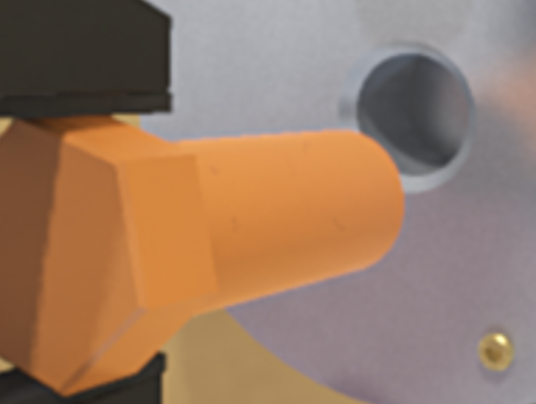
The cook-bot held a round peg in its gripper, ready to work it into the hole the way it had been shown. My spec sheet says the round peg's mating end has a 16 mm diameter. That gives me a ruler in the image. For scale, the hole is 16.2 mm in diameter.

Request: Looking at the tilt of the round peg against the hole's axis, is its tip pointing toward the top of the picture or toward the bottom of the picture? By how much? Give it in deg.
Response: 5° down
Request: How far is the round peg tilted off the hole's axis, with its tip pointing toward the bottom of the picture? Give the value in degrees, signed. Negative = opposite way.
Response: 5
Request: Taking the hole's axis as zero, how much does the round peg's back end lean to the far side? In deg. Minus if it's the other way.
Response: 1
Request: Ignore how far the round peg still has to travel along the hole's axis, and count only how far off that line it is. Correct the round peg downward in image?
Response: No
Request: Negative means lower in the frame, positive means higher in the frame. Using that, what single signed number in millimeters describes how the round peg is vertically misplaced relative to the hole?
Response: -7 mm
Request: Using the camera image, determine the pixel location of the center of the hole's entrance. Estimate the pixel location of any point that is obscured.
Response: [405, 116]
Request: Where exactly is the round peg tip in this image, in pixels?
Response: [342, 200]
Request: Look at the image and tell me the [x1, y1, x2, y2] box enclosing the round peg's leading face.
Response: [283, 130, 404, 271]
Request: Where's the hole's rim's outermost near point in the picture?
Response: [460, 98]
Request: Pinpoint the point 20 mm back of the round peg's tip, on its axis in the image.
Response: [236, 218]
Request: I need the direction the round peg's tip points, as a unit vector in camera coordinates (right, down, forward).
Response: [0.44, -0.01, 0.90]
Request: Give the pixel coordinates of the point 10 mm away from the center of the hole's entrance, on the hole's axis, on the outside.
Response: [369, 125]
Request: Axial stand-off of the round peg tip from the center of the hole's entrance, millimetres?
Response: 20 mm
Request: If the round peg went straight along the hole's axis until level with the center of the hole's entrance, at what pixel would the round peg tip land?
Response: [418, 172]
